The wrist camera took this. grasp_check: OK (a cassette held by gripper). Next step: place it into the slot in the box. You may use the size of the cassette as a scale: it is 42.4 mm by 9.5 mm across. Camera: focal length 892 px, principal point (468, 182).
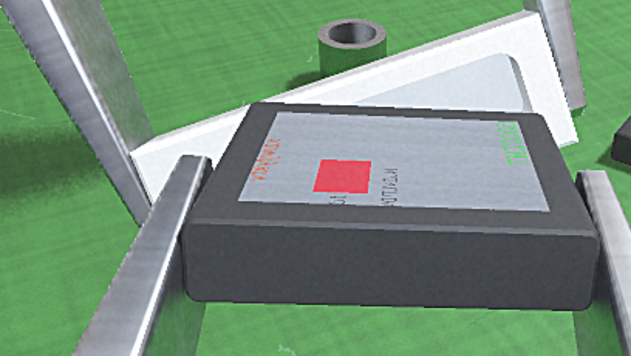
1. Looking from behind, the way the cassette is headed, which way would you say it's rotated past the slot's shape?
Clockwise.
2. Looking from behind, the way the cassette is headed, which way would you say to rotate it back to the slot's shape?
Counterclockwise.
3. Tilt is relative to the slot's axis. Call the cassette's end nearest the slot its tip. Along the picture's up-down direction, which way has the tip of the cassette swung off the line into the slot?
Upward
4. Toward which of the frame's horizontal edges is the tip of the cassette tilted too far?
Toward the top edge
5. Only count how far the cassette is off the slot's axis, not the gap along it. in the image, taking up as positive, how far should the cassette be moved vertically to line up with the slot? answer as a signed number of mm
-1 mm
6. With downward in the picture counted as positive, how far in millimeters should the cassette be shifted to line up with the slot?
+1 mm
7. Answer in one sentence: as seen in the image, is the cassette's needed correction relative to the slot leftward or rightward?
Its needed correction is leftward.
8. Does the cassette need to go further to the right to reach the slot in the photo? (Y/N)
N
